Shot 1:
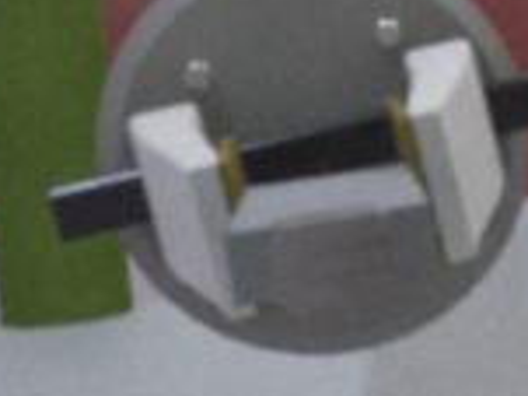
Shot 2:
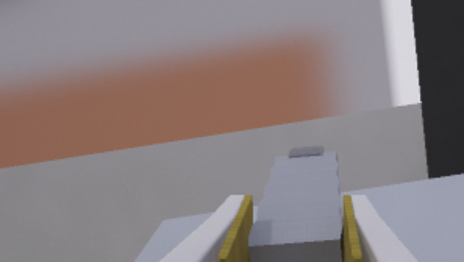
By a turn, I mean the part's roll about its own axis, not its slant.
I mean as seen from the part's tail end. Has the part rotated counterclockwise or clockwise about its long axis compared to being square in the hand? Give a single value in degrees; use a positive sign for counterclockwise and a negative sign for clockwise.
5
